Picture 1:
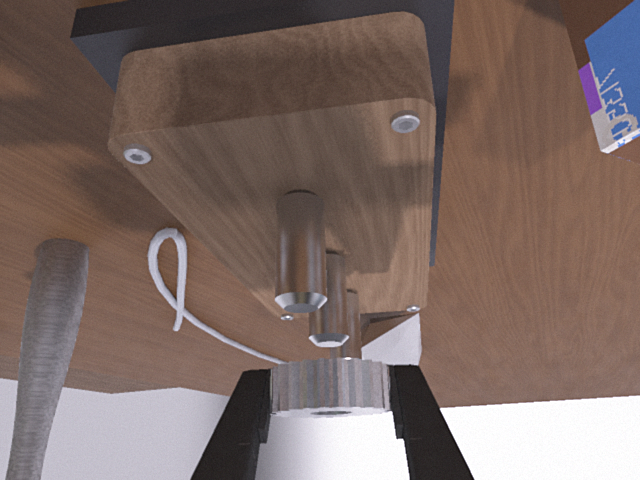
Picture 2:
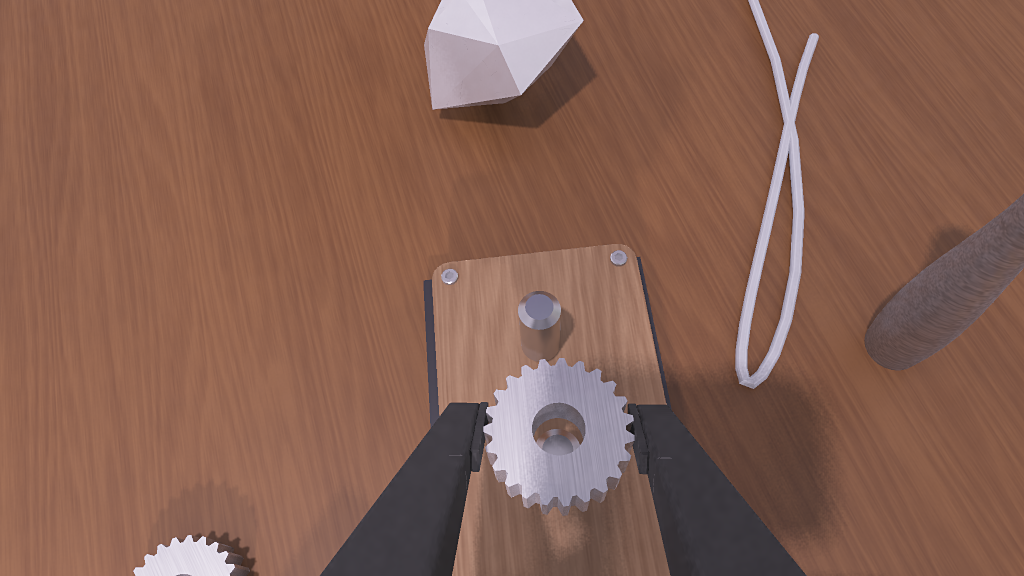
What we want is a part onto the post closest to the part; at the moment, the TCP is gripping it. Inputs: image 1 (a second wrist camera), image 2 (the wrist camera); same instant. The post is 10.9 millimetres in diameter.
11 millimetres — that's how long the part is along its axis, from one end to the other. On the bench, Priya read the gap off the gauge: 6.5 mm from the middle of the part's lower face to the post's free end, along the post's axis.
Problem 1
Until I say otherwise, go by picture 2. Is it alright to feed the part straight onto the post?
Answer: Yes. It's lined up and straight, so guide it straight on.
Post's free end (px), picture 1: [329, 344]
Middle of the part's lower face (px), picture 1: [329, 368]
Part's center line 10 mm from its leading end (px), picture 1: [330, 407]
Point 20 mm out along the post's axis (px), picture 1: [331, 422]
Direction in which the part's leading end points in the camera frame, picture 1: [-0.03, -0.92, 0.39]
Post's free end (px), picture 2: [557, 450]
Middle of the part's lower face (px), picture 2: [558, 442]
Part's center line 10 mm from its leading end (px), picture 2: [558, 430]
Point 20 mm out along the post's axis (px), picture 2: [558, 425]
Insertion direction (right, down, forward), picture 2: [0.05, 0.45, 0.89]
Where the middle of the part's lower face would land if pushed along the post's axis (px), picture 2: [557, 449]
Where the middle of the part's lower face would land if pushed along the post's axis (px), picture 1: [329, 344]
